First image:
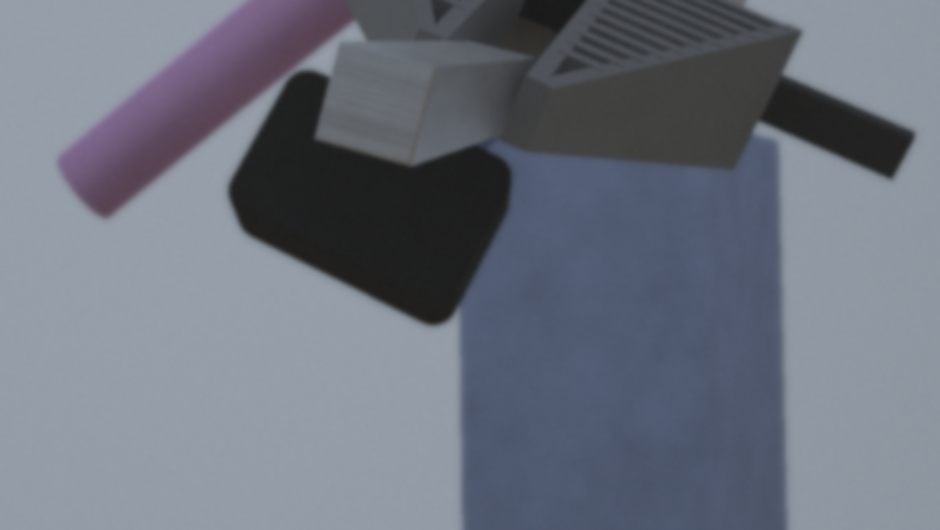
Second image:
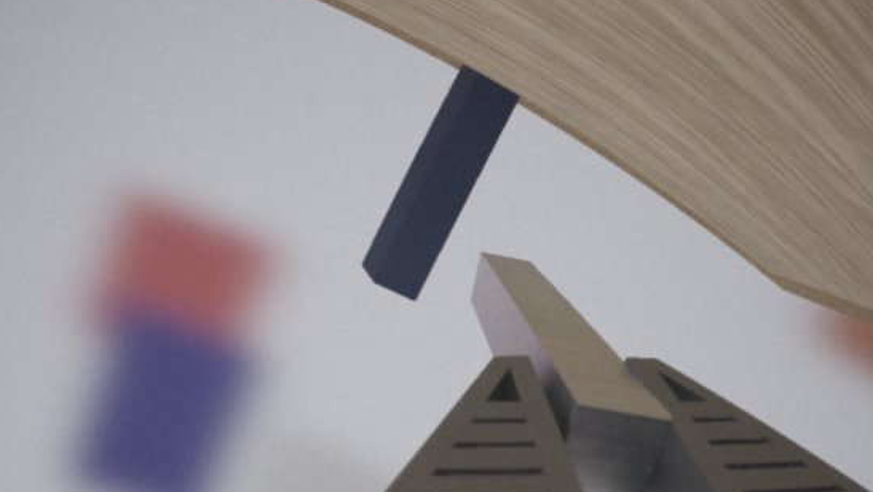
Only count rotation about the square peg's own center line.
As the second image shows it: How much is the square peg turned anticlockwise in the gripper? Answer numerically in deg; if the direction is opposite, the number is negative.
-10
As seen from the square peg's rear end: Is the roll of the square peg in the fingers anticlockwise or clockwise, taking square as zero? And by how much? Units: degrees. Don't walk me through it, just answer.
10° clockwise
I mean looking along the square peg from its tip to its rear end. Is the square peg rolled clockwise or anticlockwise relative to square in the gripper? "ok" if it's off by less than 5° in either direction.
anticlockwise
